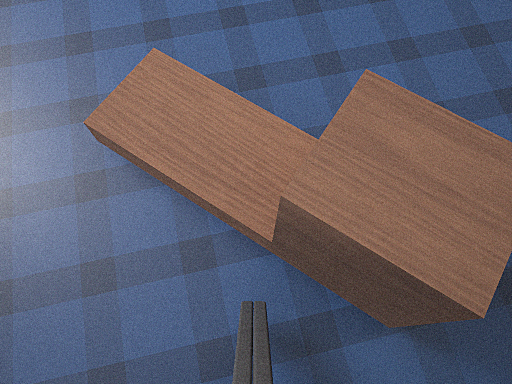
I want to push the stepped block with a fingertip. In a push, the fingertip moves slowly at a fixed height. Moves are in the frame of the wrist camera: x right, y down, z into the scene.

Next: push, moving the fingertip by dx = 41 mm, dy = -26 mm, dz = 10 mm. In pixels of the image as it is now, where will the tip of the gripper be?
(347, 243)

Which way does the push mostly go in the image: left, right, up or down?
right

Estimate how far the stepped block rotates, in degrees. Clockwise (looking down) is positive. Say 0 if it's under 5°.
-16
